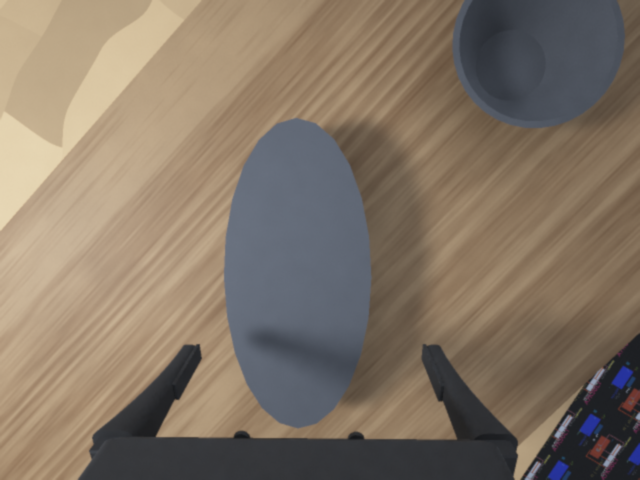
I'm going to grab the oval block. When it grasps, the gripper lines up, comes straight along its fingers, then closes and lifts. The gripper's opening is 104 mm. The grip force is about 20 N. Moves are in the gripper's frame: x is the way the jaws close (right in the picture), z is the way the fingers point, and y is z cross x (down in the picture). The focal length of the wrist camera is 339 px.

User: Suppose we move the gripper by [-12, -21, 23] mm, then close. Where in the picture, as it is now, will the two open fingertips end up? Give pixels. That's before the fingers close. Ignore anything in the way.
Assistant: [189, 290] and [390, 289]

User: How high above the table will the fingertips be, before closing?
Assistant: 39 mm

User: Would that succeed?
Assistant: No.

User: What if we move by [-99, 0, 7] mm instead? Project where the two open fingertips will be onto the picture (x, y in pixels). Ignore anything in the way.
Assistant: [11, 342] and [215, 342]

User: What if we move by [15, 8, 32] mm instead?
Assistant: [248, 328] and [432, 328]

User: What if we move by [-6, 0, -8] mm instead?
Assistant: [182, 362] and [413, 363]

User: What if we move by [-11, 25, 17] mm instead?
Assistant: [198, 370] and [389, 370]

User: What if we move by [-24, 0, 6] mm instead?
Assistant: [157, 343] and [368, 343]

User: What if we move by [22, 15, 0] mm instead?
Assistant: [249, 376] and [466, 377]
